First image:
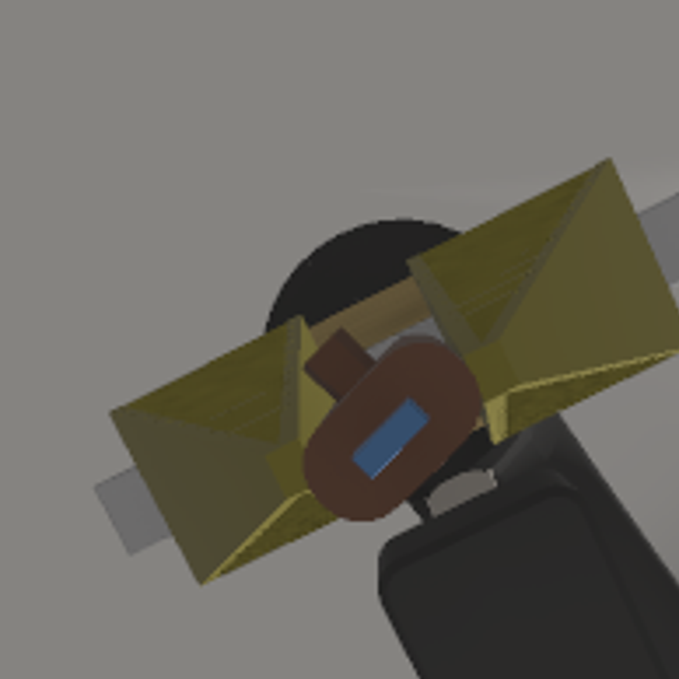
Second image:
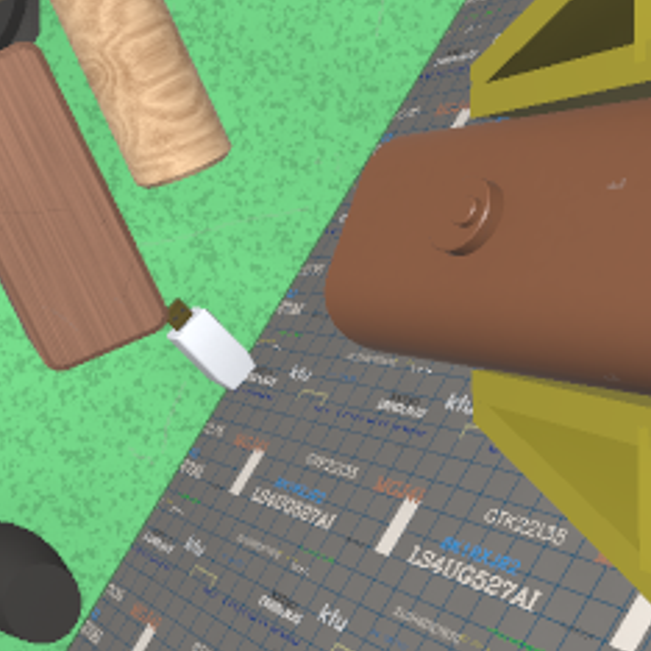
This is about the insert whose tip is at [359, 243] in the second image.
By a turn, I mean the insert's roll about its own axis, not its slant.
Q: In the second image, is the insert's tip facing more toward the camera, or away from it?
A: away
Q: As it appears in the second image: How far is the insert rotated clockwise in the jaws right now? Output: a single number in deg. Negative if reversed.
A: 19
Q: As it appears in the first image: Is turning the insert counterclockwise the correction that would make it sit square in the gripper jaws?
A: no
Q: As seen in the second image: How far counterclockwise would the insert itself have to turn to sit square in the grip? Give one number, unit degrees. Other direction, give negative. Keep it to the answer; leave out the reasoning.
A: 19
